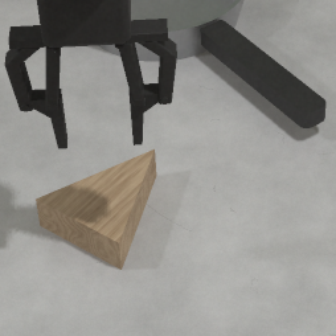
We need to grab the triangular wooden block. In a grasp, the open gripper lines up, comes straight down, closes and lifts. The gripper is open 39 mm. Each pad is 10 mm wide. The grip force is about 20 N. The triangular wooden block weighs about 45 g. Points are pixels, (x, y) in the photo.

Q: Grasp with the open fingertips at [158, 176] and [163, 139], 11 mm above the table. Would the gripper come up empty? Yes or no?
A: Yes
